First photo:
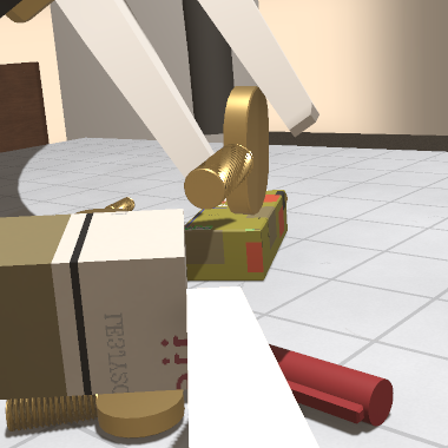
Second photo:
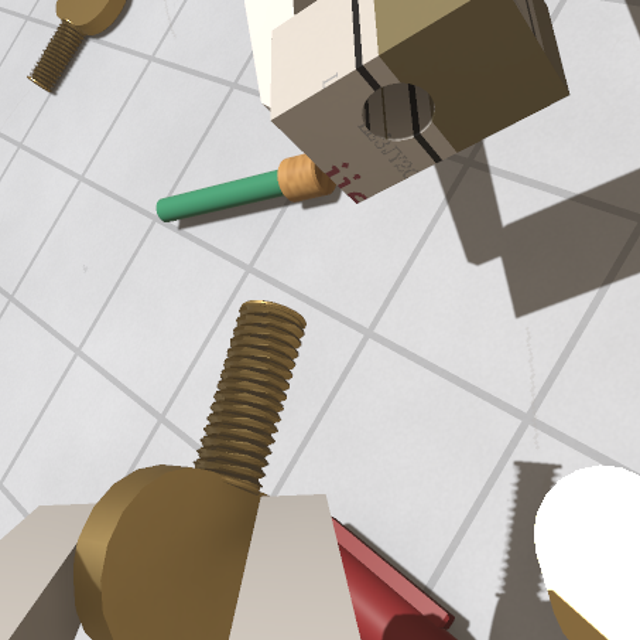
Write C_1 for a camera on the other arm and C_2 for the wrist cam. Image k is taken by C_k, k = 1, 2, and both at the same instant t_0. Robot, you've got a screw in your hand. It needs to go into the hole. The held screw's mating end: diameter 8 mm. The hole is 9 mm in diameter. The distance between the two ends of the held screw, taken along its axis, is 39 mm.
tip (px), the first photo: (203, 189)
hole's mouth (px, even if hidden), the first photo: (95, 267)
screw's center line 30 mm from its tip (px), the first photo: (248, 150)
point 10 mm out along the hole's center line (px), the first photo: (102, 241)
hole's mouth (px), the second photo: (398, 112)
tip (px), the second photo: (274, 314)
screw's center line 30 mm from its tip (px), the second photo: (198, 577)
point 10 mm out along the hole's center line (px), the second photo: (404, 172)
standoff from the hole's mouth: 24 mm
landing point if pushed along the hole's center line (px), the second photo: (275, 159)
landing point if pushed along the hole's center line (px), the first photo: (209, 242)

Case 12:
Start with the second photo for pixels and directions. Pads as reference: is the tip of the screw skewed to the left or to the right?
right

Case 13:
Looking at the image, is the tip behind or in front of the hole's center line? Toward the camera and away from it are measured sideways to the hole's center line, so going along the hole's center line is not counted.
behind

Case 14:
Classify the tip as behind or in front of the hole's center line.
behind

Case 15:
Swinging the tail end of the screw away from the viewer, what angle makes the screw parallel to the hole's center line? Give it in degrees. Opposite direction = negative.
-13

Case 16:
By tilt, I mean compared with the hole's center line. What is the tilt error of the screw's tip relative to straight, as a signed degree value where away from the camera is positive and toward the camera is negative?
-13°

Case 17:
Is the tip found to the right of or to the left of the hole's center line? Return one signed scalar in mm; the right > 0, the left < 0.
-16

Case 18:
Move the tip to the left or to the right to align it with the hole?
right

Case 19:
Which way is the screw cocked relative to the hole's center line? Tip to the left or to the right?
right

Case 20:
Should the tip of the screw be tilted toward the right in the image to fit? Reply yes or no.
no
